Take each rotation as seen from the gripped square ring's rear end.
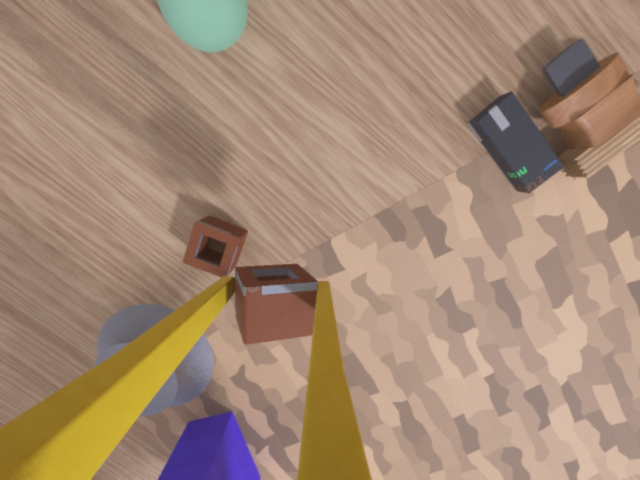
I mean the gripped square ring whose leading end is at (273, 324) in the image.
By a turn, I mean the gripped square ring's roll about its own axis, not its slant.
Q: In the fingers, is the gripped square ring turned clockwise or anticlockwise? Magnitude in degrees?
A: anticlockwise, 22°

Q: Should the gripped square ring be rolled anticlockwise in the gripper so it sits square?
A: no
